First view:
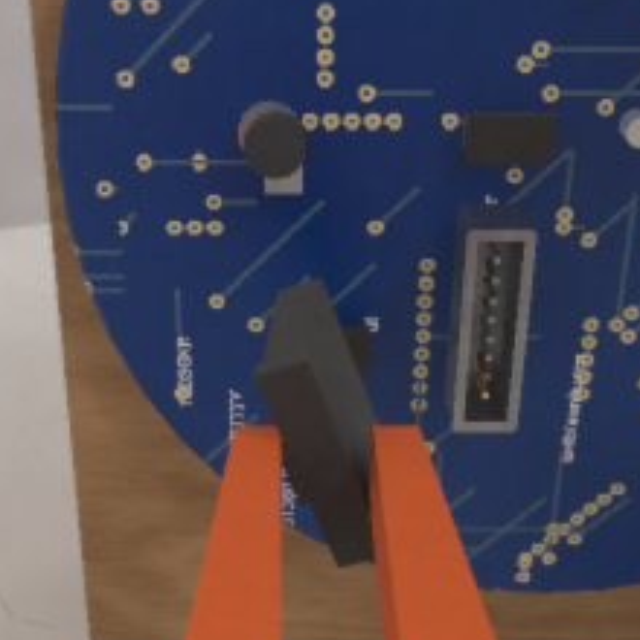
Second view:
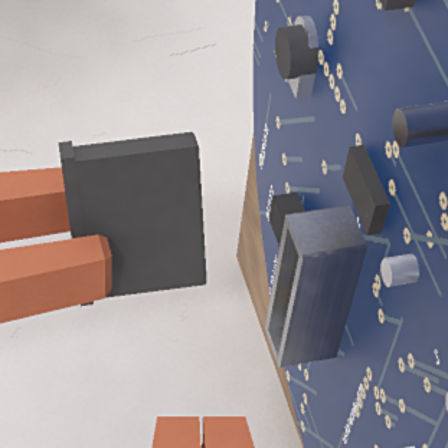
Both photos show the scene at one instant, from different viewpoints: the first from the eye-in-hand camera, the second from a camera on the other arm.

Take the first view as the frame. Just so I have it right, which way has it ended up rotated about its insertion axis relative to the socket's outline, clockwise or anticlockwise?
Anticlockwise
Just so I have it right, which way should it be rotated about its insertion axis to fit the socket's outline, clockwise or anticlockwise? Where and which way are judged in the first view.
Clockwise
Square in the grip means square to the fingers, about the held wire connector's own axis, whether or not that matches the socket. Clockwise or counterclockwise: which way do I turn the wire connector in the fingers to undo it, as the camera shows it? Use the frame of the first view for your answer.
clockwise
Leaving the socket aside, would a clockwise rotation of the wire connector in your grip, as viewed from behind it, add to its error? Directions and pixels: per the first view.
No
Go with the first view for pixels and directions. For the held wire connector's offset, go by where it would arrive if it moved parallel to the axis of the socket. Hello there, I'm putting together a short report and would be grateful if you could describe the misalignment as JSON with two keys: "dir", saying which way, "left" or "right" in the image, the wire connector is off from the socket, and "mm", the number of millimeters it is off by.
{"dir": "left", "mm": 18}
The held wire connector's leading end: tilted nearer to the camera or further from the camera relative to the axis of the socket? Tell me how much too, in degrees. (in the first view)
2° nearer
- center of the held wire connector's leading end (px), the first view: (334, 370)
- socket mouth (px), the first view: (493, 335)
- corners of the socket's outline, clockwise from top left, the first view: (478, 241), (524, 241), (506, 422), (463, 422)
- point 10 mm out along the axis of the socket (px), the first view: (506, 374)
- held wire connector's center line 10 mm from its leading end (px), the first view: (329, 418)
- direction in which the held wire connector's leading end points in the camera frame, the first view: [0.09, -0.55, 0.83]
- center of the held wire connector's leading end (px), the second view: (201, 210)
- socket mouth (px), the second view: (282, 295)
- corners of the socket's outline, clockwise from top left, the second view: (287, 226), (298, 256), (277, 357), (268, 329)
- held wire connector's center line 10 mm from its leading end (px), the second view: (134, 218)
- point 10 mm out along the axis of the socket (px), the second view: (213, 307)
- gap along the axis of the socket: 7 mm
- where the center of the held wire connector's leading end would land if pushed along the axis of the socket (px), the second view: (246, 203)
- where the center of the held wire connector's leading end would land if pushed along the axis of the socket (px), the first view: (332, 343)
